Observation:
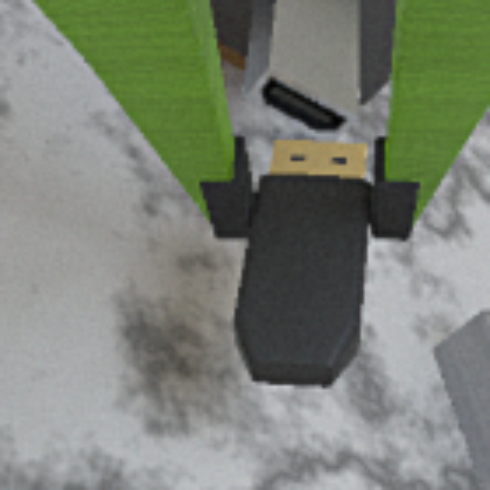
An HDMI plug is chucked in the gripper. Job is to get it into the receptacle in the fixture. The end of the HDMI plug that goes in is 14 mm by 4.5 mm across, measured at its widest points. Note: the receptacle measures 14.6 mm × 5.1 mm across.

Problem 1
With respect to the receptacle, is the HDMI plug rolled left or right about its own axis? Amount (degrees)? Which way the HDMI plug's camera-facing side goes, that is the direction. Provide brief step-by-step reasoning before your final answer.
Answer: Across its tip, its midline runs from x=275, y=148 to x=366, y=153
Matched to the receptacle, that would run from x=283, y=129 to x=358, y=171
So it's rolled about 36° left
Final answer: Left, 36 deg

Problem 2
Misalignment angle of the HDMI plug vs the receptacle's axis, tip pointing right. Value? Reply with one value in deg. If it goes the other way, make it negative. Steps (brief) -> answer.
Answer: Tip at x=321, y=150
30 mm back along its center line: x=300, y=301
If it were straight, that would be at x=316, y=297
The difference has a component of 15.2 px left
At about 7.36 px/mm, that's 15.2 / 7.36 = 2.1 mm
Its back end leans asin(2.1 / 30) = 4° that way, so its tip points right
Final answer: 4

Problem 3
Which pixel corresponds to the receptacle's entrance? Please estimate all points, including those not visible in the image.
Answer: x=301, y=108

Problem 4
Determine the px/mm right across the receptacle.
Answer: 6.3

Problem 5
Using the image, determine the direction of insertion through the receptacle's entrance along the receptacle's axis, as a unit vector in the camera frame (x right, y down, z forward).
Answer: [0.00, -0.84, 0.54]

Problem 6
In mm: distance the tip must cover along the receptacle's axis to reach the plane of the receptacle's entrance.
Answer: 9.3 mm

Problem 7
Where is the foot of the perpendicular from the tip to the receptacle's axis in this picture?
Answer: x=298, y=145

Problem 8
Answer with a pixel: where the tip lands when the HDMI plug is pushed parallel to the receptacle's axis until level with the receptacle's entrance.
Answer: x=322, y=113
